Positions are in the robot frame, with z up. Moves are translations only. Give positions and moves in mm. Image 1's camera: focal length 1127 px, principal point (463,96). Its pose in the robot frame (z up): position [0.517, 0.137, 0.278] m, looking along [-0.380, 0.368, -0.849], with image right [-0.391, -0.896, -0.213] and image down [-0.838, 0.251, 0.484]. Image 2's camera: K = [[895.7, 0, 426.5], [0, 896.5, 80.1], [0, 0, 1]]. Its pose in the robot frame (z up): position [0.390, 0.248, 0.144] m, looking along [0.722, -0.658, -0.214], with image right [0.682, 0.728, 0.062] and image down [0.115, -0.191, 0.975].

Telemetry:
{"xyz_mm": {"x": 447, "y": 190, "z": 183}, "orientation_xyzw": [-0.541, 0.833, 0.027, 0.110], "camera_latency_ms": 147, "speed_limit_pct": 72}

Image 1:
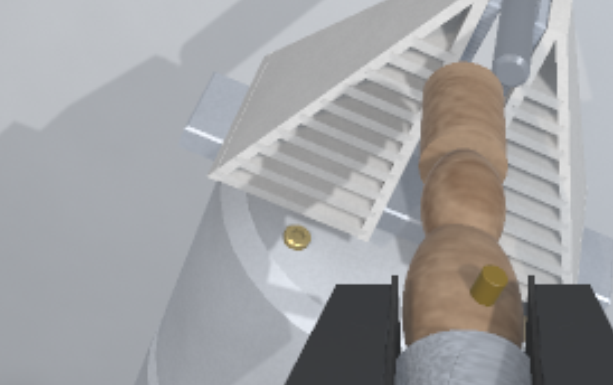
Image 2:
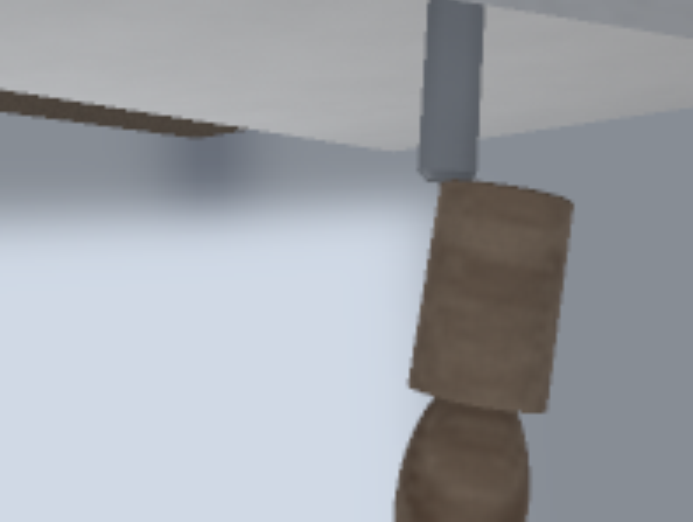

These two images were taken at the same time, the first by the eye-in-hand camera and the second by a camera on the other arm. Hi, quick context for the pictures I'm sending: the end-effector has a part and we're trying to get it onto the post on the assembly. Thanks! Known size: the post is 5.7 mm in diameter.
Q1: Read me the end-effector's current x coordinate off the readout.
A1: 447
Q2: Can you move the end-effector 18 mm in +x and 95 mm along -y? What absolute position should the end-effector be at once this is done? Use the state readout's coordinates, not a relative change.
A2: {"x": 465, "y": 95, "z": 183}
